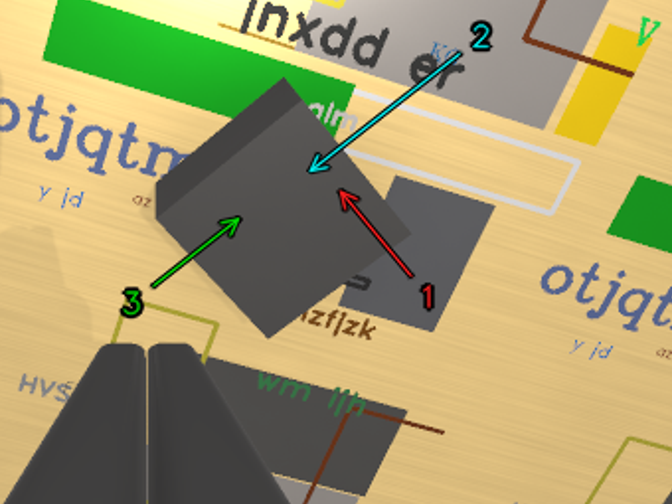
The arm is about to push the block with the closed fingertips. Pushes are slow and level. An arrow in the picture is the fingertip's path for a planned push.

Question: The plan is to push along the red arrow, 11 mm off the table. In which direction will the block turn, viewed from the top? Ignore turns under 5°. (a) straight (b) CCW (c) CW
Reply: b
